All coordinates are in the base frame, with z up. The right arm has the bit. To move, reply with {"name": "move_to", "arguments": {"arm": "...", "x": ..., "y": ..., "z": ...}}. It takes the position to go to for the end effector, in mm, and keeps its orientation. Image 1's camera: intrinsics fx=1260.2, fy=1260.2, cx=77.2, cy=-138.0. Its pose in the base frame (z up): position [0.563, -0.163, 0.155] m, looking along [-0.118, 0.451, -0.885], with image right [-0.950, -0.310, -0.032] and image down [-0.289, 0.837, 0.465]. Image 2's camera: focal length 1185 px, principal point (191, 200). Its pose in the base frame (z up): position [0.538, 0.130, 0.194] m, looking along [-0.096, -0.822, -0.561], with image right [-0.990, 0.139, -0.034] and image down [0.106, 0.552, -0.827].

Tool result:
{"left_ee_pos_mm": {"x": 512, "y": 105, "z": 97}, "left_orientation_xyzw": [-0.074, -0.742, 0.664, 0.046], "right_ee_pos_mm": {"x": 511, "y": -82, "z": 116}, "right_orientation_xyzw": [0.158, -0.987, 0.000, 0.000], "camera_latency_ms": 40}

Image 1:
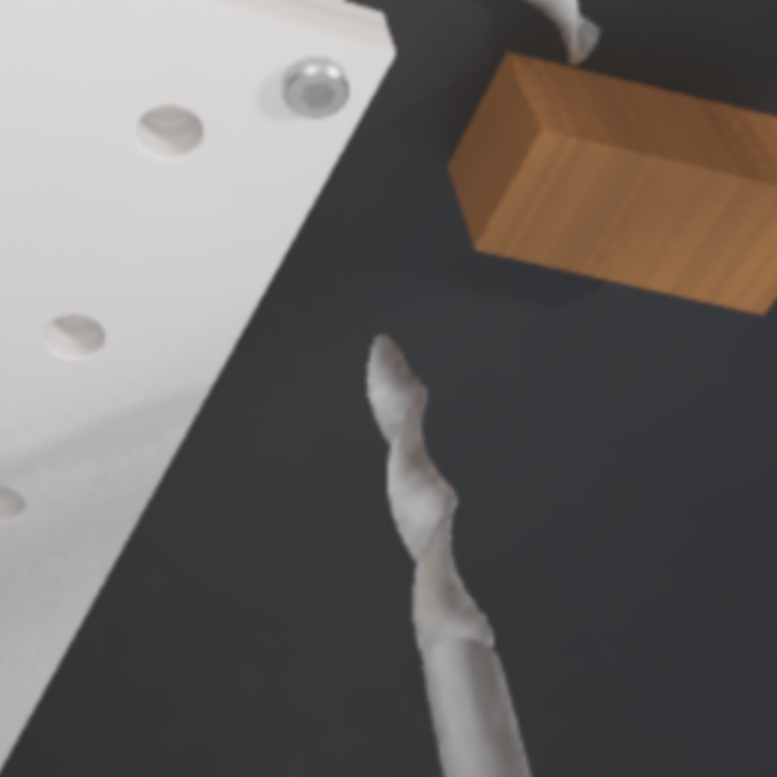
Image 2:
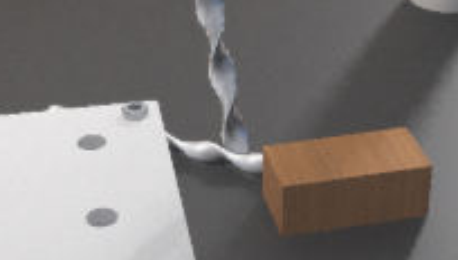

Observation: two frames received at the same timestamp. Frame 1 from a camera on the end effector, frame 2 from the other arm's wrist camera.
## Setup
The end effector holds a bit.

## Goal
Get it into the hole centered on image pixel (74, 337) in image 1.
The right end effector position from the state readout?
{"x": 511, "y": -82, "z": 116}
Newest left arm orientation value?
[-0.074, -0.742, 0.664, 0.046]
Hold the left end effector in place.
{"name": "move_to", "arguments": {"arm": "left", "x": 512, "y": 105, "z": 97}}
